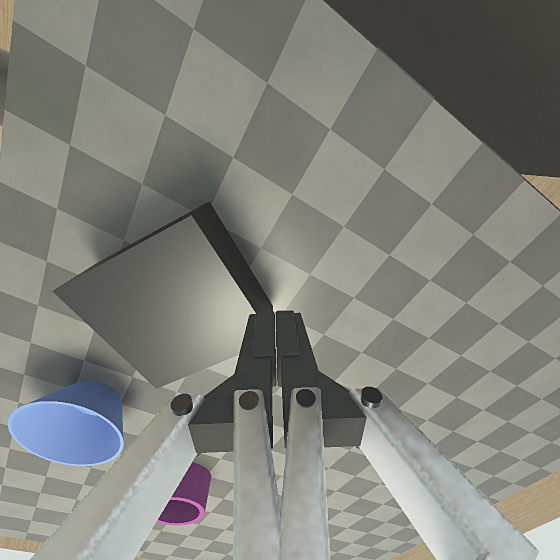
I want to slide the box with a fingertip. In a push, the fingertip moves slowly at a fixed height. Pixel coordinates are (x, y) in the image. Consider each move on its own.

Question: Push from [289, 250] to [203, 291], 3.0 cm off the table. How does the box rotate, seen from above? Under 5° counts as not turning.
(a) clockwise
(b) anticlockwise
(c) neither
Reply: c

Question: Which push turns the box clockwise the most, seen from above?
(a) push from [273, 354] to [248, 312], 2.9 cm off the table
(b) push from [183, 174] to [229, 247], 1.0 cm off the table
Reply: (b)
